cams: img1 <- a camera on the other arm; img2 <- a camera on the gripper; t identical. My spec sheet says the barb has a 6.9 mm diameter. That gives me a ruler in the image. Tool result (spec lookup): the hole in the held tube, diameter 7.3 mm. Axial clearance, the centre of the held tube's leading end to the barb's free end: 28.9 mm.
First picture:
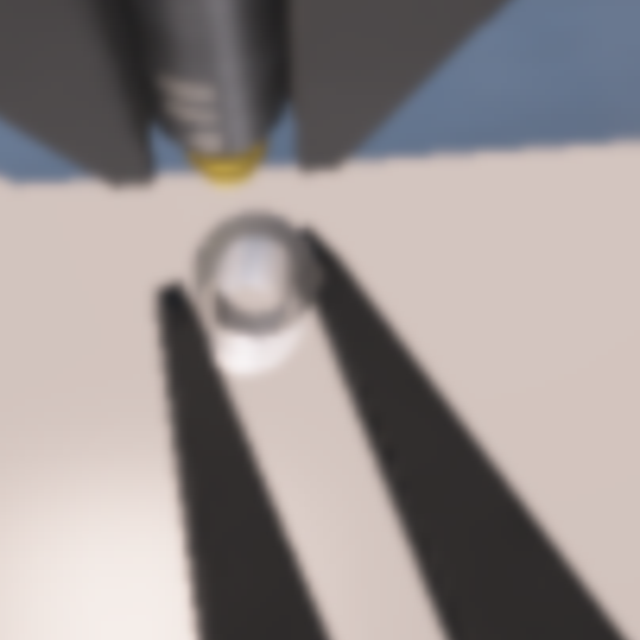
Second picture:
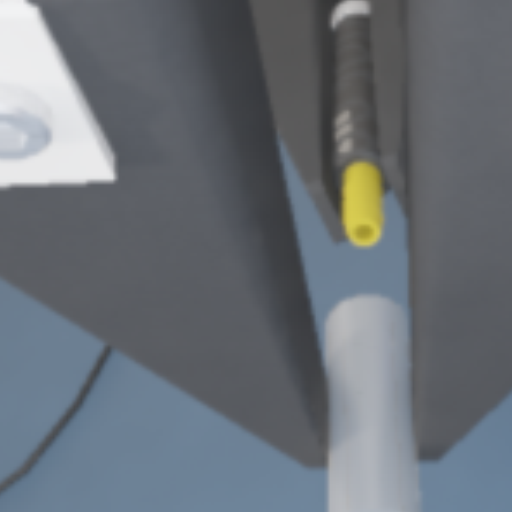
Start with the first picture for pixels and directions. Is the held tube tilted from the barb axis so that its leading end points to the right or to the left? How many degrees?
2.1° right
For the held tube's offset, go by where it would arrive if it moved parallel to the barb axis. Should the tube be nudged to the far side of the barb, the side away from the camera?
Yes
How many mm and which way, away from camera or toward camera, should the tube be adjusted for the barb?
2.9 mm away from the camera.
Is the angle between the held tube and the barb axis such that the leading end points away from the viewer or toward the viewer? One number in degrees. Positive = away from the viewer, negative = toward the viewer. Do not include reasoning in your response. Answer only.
-7.4
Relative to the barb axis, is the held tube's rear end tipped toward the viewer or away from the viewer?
away
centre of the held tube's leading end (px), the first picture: (256, 274)
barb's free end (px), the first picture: (228, 156)
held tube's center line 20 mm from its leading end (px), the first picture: (251, 298)
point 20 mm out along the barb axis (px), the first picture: (237, 221)
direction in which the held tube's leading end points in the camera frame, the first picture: [0.11, -0.20, -0.97]
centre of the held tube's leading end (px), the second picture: (367, 322)
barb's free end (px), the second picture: (364, 232)
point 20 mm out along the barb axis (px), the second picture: (366, 303)
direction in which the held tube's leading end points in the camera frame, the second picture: [-0.09, -0.77, 0.63]
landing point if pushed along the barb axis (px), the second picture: (364, 217)
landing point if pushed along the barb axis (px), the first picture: (244, 188)
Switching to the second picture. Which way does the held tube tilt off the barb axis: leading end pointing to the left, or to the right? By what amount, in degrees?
0.1° left
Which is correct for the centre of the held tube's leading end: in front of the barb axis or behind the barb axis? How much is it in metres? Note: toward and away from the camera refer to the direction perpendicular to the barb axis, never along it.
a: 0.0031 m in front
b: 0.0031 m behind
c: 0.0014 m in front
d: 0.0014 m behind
a
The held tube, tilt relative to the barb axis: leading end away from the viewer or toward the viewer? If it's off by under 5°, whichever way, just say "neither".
toward
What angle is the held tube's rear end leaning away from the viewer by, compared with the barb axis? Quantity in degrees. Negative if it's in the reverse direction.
7.7
